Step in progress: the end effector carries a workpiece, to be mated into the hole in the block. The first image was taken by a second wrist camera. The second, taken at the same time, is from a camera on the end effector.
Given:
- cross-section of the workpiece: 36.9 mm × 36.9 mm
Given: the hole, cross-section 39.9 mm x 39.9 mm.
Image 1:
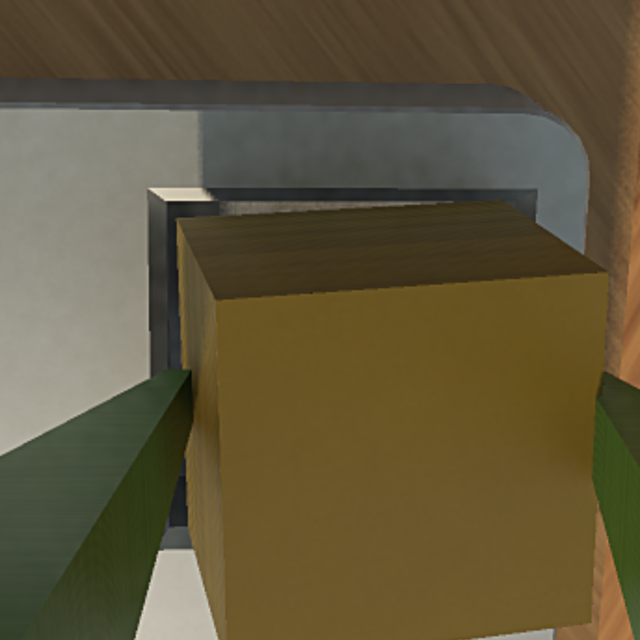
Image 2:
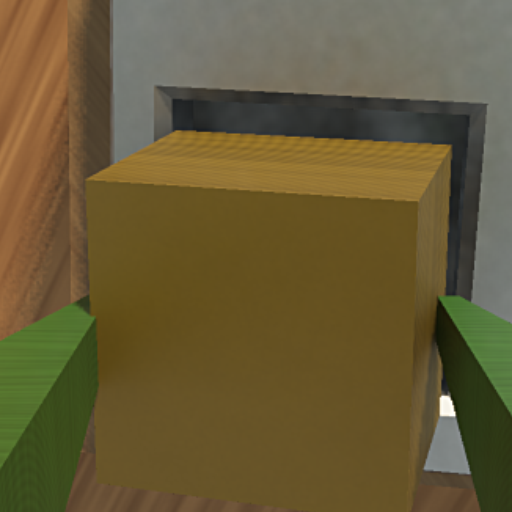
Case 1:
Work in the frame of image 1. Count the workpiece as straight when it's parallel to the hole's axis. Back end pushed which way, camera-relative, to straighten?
Toward the camera.
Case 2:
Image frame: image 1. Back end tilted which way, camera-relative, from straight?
Away from the camera.
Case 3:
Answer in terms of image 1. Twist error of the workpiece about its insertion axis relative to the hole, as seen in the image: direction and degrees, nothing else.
counterclockwise 2°
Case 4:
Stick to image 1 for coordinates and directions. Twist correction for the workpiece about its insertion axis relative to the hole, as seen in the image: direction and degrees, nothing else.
clockwise 2°
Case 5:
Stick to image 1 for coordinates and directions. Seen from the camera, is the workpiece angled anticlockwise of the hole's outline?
Yes
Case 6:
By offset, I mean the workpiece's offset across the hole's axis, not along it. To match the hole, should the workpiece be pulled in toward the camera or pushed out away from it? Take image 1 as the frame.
Pushed out
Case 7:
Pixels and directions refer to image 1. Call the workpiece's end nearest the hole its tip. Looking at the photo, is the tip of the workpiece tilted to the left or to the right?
To the left.
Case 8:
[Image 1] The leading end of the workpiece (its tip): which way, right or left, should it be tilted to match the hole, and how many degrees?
Right, 7°
